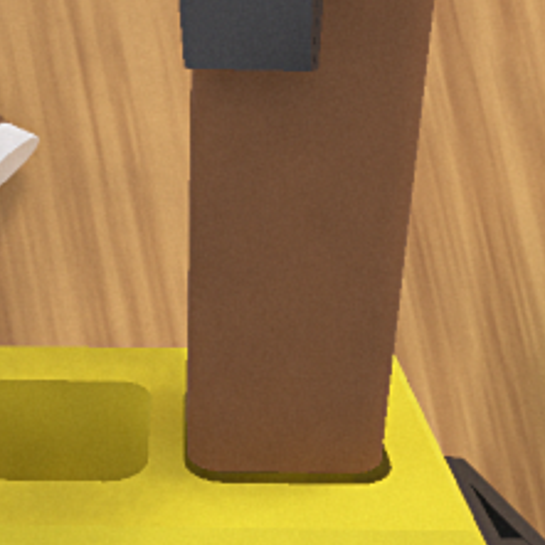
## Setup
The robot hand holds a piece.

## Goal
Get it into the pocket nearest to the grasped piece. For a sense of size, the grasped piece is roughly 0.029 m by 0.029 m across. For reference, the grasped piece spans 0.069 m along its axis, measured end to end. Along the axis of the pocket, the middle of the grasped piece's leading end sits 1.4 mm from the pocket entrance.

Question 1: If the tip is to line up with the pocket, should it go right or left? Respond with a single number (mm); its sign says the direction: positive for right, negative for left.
0.6

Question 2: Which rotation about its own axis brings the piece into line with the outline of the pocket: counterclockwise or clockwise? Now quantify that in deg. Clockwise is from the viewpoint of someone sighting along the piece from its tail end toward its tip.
0°

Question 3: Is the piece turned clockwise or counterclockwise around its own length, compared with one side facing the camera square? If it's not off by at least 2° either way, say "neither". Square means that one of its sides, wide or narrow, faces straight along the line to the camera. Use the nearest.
counterclockwise

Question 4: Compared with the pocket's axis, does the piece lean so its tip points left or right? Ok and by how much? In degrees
0°

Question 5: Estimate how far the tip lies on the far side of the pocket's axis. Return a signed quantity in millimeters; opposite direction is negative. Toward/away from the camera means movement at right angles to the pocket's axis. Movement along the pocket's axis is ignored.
-1.0
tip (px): (277, 423)
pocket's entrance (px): (280, 428)
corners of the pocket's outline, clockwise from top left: (183, 381), (360, 383), (399, 485), (183, 482)
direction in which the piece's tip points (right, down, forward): [0.00, 0.91, 0.41]
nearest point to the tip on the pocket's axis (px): (281, 420)
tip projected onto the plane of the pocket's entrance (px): (277, 431)
